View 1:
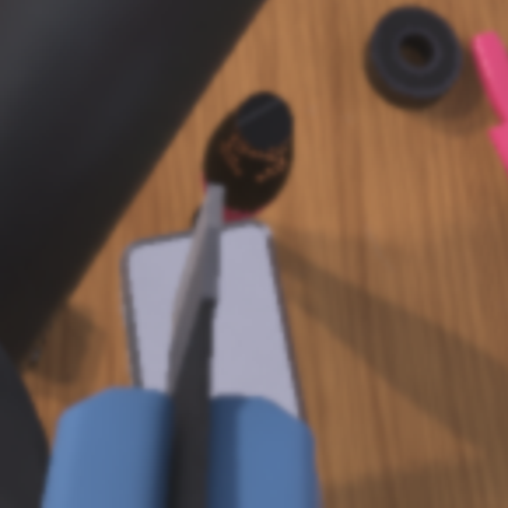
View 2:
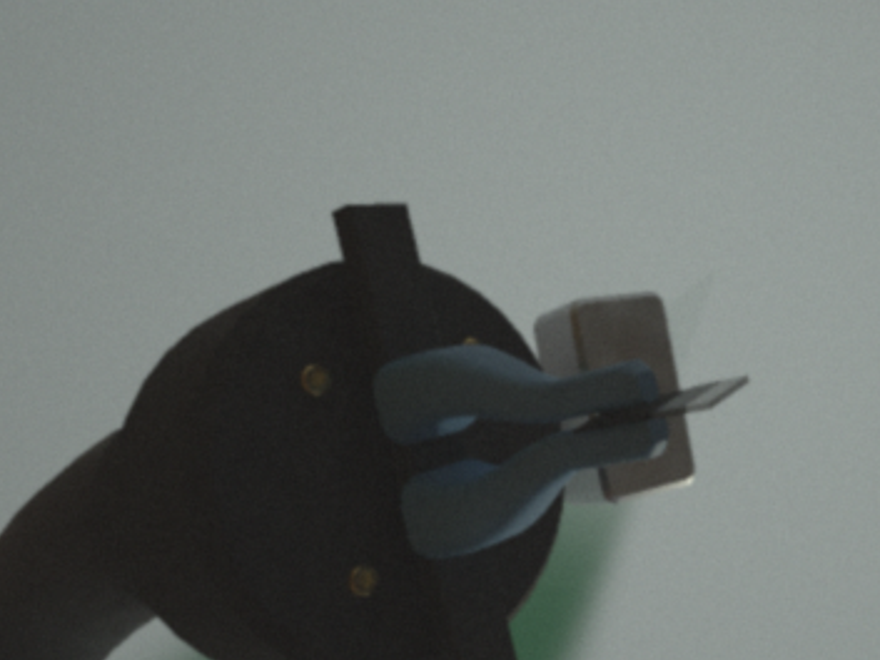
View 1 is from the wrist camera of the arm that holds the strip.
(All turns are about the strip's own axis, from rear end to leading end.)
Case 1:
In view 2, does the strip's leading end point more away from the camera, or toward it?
toward

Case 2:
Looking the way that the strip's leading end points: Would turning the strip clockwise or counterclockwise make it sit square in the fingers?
counterclockwise

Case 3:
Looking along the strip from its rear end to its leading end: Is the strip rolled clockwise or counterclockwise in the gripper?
clockwise

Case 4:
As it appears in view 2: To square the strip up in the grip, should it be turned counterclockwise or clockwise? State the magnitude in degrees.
11° clockwise
